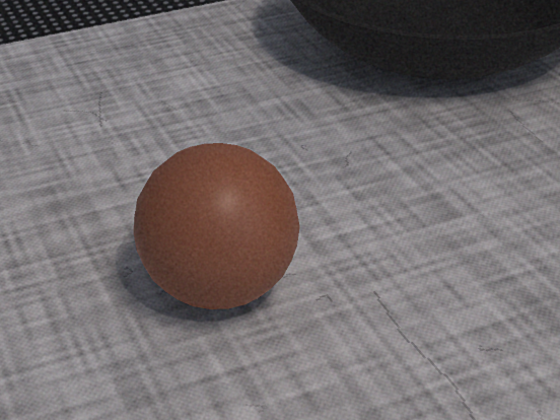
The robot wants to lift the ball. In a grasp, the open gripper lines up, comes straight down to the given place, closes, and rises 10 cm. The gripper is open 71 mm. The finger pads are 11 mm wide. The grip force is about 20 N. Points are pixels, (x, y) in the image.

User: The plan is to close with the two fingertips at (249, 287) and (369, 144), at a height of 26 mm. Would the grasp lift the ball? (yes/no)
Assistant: no
